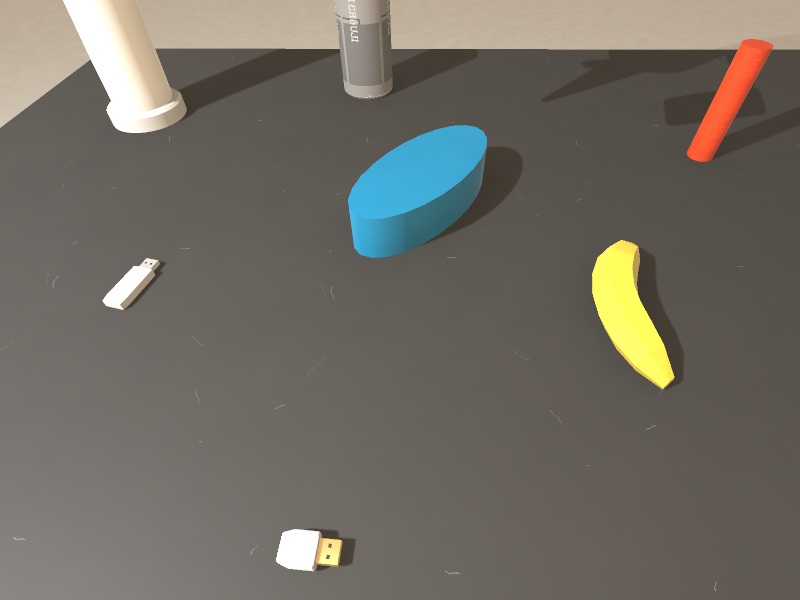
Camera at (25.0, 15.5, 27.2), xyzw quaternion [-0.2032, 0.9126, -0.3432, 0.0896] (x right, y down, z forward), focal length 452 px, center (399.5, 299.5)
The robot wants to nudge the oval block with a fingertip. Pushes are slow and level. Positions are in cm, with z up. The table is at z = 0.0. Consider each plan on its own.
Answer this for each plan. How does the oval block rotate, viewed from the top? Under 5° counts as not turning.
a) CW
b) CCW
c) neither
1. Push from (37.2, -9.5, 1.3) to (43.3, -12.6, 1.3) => a
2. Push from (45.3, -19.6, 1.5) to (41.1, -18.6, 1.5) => c
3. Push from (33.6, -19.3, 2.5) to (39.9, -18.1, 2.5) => c
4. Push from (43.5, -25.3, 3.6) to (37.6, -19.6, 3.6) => a
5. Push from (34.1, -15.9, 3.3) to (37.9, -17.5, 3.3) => c
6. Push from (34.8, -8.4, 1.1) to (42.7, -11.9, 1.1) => a
